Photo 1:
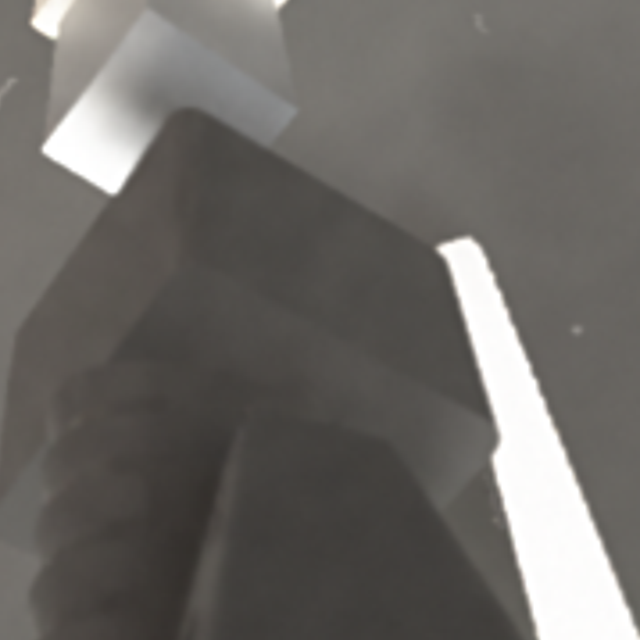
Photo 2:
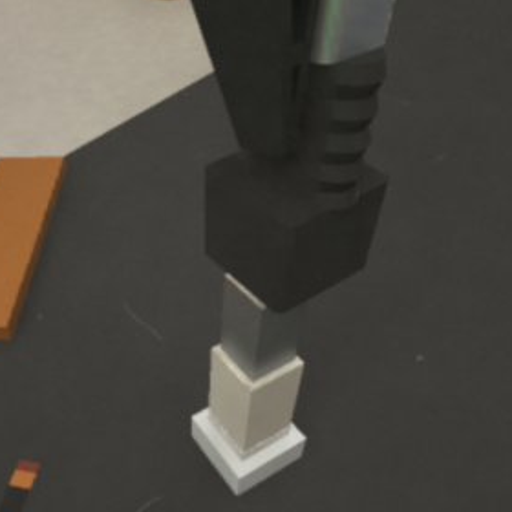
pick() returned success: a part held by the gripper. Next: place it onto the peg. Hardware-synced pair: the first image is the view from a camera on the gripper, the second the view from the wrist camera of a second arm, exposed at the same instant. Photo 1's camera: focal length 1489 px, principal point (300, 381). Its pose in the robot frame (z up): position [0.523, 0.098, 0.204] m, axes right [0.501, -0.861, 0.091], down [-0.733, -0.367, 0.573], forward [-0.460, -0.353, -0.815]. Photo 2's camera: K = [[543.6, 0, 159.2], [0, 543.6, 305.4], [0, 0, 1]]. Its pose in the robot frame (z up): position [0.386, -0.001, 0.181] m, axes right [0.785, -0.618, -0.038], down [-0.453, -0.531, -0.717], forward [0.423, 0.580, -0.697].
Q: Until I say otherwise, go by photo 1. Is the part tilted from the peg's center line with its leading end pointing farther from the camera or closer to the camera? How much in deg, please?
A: 1° closer
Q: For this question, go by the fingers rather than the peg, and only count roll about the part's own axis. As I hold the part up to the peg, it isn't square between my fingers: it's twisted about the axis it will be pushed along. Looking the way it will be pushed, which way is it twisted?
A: Clockwise
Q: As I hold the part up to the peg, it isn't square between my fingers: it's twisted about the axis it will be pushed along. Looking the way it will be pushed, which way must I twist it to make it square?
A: Counterclockwise
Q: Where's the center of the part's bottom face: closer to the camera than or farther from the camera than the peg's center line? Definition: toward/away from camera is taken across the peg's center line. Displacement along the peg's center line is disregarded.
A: farther
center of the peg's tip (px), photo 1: (171, 130)
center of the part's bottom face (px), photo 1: (231, 304)
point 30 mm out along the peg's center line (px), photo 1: (179, 311)
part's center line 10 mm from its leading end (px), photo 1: (236, 374)
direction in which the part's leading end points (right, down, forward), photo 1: [-0.08, -0.59, 0.80]
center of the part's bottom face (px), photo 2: (282, 258)
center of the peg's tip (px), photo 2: (267, 280)
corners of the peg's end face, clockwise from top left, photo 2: (224, 274), (271, 254), (310, 286), (262, 309)
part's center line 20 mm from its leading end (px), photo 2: (292, 185)
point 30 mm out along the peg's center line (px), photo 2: (280, 182)
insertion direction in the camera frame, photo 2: [0.04, 0.72, 0.70]
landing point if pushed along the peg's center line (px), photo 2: (275, 305)
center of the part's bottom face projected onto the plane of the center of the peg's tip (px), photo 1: (222, 216)
